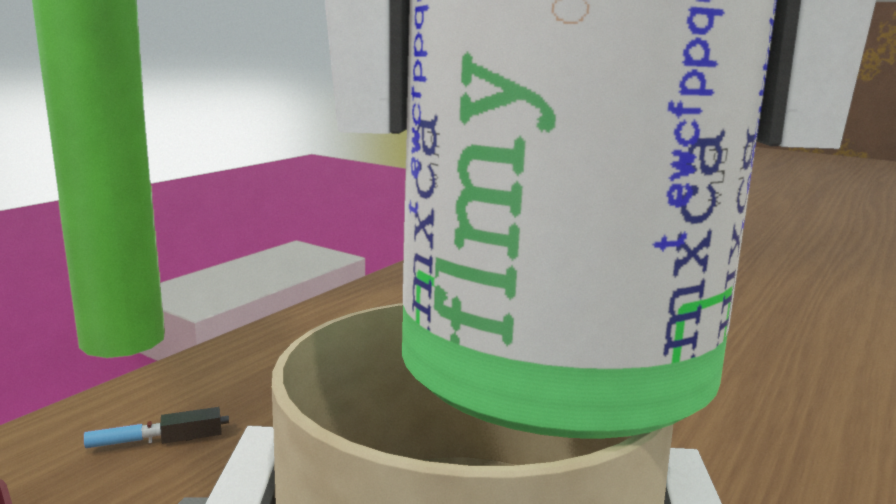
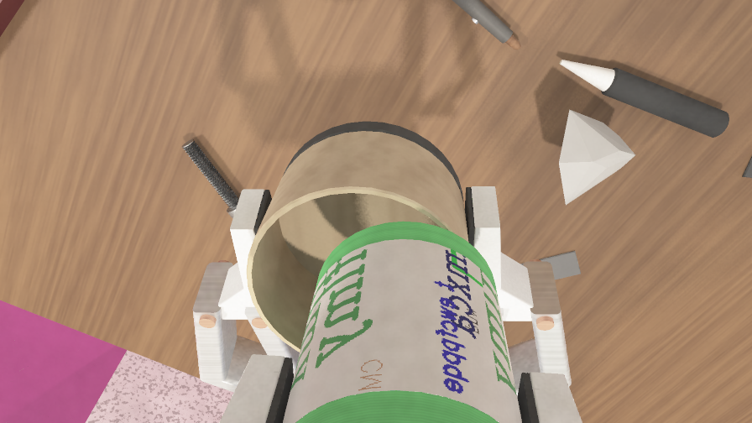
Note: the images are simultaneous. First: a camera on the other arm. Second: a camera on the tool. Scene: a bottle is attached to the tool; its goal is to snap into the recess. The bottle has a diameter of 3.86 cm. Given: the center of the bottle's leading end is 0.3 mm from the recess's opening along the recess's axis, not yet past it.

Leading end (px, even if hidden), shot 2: (405, 292)
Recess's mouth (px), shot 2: (358, 287)
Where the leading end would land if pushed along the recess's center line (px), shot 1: (554, 370)
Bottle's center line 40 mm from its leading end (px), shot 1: (582, 37)
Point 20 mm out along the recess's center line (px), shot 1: (478, 209)
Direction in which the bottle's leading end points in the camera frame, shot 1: [-0.04, 0.97, 0.24]
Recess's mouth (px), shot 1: (472, 363)
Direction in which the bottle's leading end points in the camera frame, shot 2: [0.06, -0.49, 0.87]
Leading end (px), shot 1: (555, 367)
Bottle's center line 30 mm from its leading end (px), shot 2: (402, 399)
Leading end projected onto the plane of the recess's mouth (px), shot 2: (405, 291)
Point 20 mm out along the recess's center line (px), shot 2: (348, 352)
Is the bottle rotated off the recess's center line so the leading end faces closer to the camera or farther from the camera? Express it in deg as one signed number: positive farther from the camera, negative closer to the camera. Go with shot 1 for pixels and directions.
0
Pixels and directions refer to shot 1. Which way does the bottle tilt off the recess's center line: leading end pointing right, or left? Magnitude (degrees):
Left, 1°
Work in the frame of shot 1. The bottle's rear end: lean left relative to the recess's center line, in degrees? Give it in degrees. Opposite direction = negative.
-1
